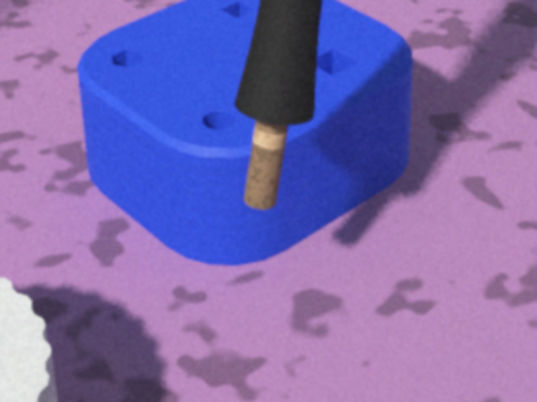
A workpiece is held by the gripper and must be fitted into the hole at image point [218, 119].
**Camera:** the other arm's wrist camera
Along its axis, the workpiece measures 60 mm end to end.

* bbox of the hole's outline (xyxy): [202, 110, 234, 129]
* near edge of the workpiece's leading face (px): (260, 209)
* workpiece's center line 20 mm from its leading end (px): (284, 42)
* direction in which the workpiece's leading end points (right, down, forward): [-0.14, 0.96, 0.23]
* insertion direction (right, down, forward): [0.02, 0.91, 0.42]
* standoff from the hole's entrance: 3.2 mm
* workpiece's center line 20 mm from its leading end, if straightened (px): (255, 56)
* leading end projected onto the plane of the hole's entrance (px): (260, 223)

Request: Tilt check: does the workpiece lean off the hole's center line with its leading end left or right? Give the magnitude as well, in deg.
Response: left, 9.9°

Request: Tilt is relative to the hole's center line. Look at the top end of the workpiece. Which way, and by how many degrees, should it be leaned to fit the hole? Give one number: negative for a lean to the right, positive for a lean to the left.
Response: +9.9°

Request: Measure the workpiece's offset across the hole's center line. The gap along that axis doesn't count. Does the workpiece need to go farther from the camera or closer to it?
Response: Farther from the camera, by 21.9 mm.

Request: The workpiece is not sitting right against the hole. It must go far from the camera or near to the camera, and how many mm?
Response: Far from the camera, by 21.9 mm.

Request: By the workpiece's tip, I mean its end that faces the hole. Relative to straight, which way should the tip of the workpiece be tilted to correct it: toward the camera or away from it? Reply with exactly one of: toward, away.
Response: away

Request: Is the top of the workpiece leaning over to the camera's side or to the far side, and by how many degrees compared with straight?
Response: To the far side, 11.4 degrees.
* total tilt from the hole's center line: 15.1°
